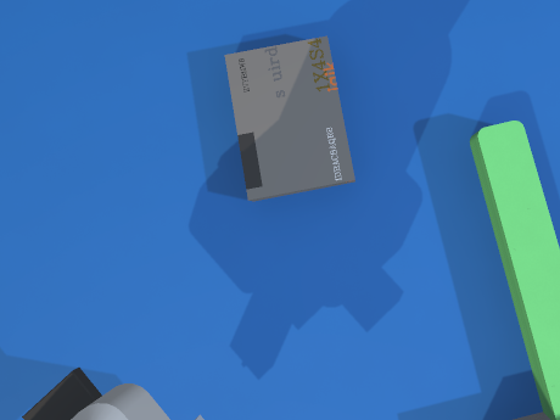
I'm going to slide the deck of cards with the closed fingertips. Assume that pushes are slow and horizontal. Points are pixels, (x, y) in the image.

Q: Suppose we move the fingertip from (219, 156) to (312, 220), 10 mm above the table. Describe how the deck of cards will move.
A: It slides, and turns counterclockwise by about 30° (seen from above).
